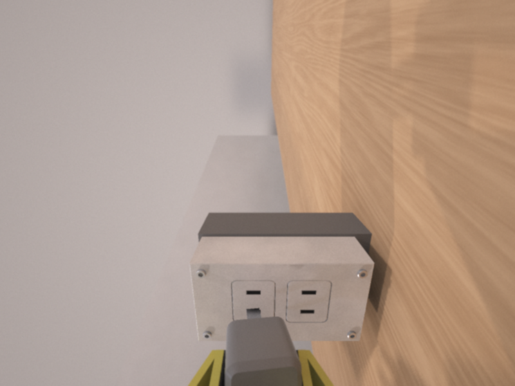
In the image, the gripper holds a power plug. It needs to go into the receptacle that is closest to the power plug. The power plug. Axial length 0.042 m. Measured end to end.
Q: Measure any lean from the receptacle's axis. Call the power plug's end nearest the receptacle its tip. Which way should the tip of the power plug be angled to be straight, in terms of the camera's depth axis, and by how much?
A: Toward the camera, 18°
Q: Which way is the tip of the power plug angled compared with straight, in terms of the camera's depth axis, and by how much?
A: Away from the camera, 18°
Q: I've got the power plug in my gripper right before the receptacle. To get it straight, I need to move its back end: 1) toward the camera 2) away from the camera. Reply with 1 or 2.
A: 2
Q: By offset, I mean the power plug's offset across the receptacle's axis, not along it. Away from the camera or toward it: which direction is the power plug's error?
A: Away from the camera.
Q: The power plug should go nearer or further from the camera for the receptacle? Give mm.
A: Nearer, 3 mm.
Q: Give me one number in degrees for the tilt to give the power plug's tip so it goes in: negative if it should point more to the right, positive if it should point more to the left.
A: -6°
